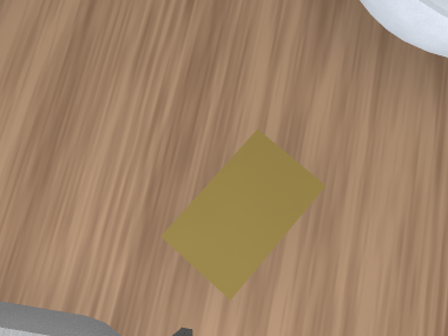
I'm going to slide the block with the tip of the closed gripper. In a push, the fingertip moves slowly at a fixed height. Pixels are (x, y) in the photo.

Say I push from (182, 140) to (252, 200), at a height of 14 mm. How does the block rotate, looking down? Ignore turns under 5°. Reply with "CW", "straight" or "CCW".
CW
